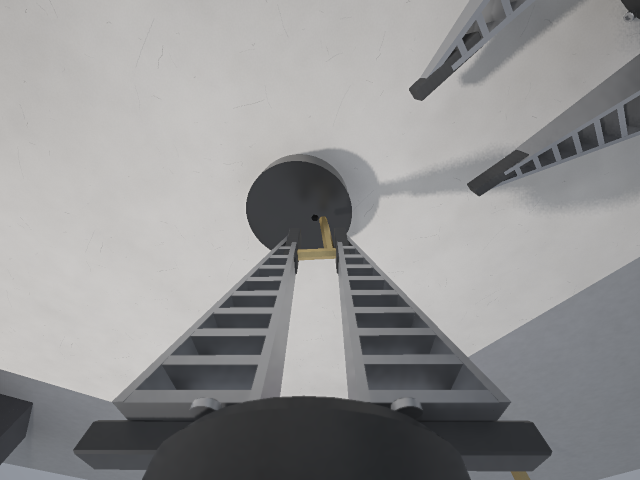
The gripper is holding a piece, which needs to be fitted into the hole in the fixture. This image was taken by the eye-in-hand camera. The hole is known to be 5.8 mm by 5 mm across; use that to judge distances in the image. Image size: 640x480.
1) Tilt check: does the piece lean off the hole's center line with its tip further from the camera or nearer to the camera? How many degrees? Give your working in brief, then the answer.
Tip at (323, 219)
30 mm back along its center line: (327, 239)
If it were straight, that would be at (323, 241)
The difference has a component of 2.7 px nearer to the camera
At about 1.53 px/mm, that's 2.7 / 1.53 = 1.8 mm
Its back end leans asin(1.8 / 30) = 3° that way, so its tip points further from the camera
Answer: Further, 3°
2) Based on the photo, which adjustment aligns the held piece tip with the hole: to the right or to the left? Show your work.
Tip at (323, 219), hole at (315, 217)
Gap along the axis ≈ 9.6 mm
Pushed straight in, it lands at (323, 213)
Its miss has a component of 7.9 px to the right
Scale that way ≈ 1.39 px/mm
Offset = 7.9 / 1.39 = 5.7 mm
Answer: Left
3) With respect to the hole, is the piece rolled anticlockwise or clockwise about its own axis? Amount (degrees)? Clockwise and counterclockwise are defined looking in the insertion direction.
Can't tell exactly from this view: probably between 26° clockwise and 8° anticlockwise. A closer look or another angle would help.
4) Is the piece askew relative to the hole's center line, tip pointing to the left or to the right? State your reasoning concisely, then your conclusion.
Tip at (323, 219)
30 mm back along its center line: (327, 239)
If it were straight, that would be at (323, 241)
The difference has a component of 3.8 px to the right
At about 1.76 px/mm, that's 3.8 / 1.76 = 2.2 mm
Its back end leans asin(2.2 / 30) = 4° that way, so its tip points to the left
Answer: Left
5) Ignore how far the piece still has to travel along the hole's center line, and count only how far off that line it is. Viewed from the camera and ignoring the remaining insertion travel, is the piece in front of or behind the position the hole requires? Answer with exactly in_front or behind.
in_front
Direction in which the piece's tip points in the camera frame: [-0.07, -0.45, 0.89]
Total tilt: 5°
